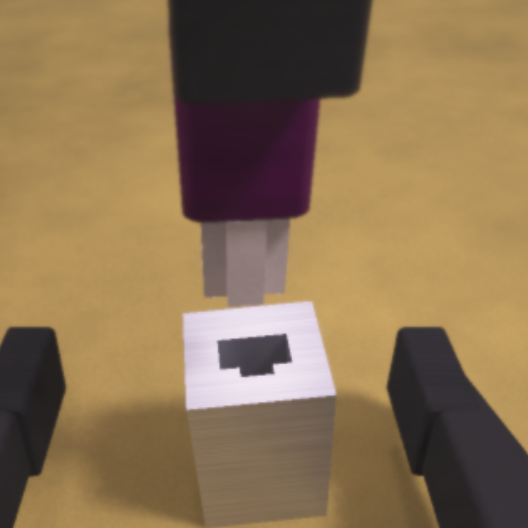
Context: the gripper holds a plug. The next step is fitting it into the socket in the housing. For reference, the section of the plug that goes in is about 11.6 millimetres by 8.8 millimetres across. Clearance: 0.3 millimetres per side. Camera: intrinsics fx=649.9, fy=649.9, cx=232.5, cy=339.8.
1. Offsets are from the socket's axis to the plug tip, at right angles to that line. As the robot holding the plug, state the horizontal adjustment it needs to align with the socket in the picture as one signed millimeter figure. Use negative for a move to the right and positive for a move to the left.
-1.2 mm
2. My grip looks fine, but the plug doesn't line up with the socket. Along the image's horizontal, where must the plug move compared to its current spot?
To the right of it.
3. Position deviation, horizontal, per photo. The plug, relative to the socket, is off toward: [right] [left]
Left
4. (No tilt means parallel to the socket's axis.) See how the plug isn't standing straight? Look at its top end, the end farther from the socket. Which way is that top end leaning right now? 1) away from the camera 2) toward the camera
2
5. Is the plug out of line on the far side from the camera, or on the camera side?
On the camera side, 4.2 mm.
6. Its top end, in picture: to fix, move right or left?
left
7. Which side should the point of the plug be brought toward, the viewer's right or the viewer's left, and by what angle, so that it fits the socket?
The viewer's right, 3°
